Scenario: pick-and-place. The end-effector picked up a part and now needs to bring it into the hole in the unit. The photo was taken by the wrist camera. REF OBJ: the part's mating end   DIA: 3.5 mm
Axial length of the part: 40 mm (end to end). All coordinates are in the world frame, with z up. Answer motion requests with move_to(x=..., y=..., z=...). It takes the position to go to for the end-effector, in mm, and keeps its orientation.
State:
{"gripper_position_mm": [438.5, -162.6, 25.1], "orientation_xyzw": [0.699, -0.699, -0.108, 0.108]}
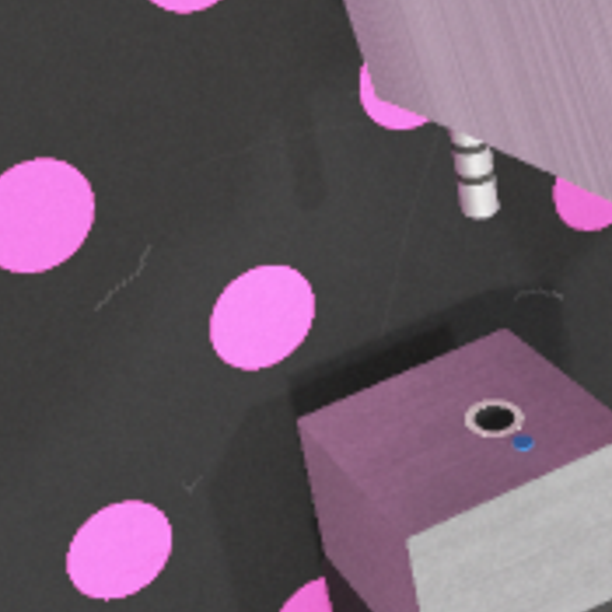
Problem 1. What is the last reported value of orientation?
[0.699, -0.699, -0.108, 0.108]
